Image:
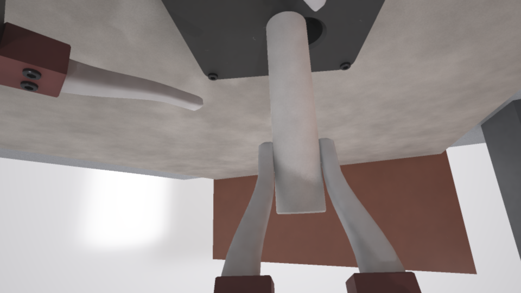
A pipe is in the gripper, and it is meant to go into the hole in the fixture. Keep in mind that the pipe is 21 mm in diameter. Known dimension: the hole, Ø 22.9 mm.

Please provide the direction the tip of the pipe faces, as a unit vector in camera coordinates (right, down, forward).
[-0.05, -0.97, 0.25]
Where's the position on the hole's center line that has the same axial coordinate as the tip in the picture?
x=302, y=36
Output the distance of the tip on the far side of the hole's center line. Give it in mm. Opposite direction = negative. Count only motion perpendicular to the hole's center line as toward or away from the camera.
-9
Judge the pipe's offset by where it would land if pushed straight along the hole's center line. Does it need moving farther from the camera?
Yes.
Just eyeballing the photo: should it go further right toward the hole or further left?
It should go further right.
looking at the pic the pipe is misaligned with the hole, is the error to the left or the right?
to the left
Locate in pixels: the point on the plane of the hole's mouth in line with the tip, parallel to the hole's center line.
x=286, y=27
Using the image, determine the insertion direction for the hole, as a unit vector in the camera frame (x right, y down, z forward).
[-0.05, -0.97, 0.25]
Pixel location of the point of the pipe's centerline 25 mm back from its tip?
x=289, y=69
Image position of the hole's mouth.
x=302, y=36
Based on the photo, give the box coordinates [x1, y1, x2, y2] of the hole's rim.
[282, 20, 323, 49]
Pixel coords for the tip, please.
x=286, y=27
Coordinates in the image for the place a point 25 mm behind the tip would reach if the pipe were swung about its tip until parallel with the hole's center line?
x=289, y=69
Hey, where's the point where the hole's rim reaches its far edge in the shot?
x=302, y=49
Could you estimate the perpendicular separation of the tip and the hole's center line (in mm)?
12
